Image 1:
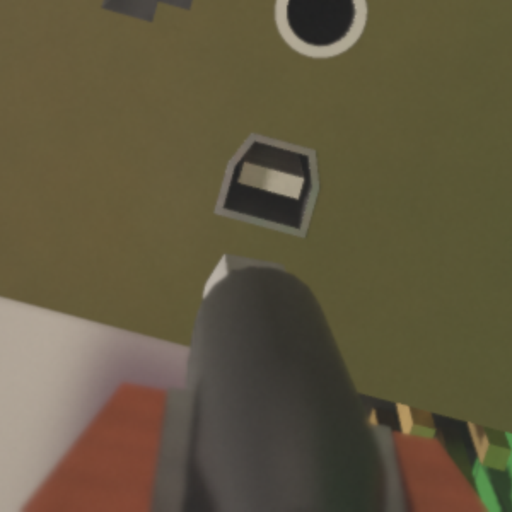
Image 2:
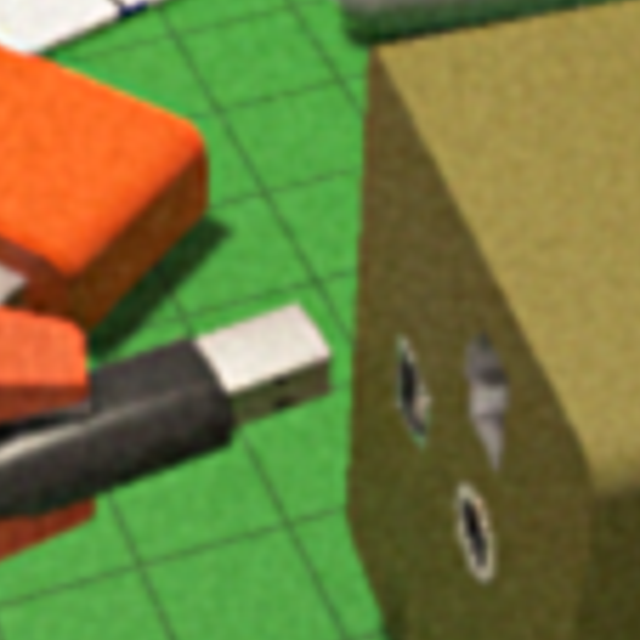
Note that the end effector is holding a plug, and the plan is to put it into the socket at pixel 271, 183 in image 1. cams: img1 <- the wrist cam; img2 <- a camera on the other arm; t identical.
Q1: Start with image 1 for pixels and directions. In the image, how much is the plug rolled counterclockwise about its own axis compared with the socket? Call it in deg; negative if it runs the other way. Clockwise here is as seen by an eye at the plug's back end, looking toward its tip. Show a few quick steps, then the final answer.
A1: Across its tip, its midline runs from (204, 291) to (288, 307)
Matched to the socket, that would run from (204, 288) to (288, 310)
So it's rolled about 4° counterclockwise
Final answer: +4

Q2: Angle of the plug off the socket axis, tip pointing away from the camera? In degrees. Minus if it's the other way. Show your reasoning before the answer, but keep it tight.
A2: If it were straight, the plug would be seen about 28° from end-on
It's seen about 18° from end-on
Its back end leans 28 - 18 = 10° toward the camera, so its tip points away from the camera
Final answer: +10

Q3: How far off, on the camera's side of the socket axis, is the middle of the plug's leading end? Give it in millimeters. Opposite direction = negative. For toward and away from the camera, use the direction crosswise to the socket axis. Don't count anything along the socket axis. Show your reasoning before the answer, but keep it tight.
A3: Image 1: tip at (246, 299), socket at (271, 183)
Image 2: tip at (315, 353), socket at (412, 397)
Let g be the gap along the axis, d the offset away from image 1's camera, and s the offset to the right in image 1
s ≈ -2.9 mm
In image 1 it looks 9.8 mm out along the axis: 0.36 g + 0.93 d + 0.04 s = 9.8
In image 2 it looks 8.7 mm out along the axis: 0.97 g + 0.22 d + 0.13 s = 8.7
Solving: g = 7.6 mm, d = 7.7 mm
Final answer: -7.7

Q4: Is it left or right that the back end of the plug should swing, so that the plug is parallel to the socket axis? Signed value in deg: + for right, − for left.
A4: -3

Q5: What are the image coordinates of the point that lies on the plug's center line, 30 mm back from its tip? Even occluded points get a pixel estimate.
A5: (277, 484)

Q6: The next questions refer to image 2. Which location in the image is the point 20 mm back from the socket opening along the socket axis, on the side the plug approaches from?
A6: (220, 436)

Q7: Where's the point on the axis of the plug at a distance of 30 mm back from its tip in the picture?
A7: (47, 449)

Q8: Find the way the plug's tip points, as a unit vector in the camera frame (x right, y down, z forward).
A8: [0.92, -0.32, 0.22]

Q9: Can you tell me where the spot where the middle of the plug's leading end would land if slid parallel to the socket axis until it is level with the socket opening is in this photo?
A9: (386, 338)

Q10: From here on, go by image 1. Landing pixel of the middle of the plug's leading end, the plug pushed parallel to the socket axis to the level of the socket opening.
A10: (246, 260)

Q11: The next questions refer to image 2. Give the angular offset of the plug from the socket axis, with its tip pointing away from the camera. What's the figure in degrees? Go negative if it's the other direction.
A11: +7
